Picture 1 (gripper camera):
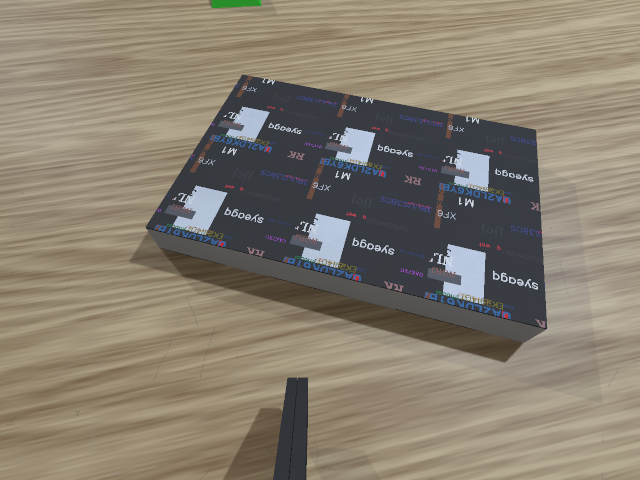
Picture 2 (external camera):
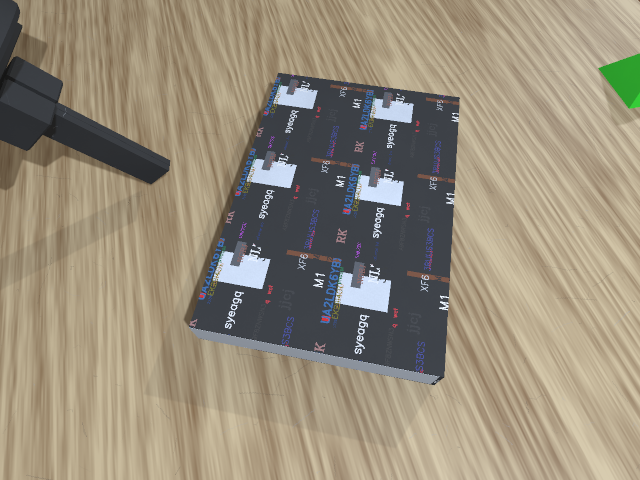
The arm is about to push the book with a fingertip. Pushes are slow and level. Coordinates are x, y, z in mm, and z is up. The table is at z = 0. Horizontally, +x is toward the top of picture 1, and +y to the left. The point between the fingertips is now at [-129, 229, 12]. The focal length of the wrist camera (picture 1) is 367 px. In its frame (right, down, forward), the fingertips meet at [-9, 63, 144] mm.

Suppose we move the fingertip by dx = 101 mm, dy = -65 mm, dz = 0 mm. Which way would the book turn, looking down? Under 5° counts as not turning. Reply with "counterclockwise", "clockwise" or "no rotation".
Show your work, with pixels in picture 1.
The push goes from [297, 400] to [424, 198].
In picture 1, it goes mostly up.
The center of mass is at [358, 185].
The push's line passes right of the center of mass.
Pushing up, right of the center of mass, turns it counterclockwise.
Answer: counterclockwise
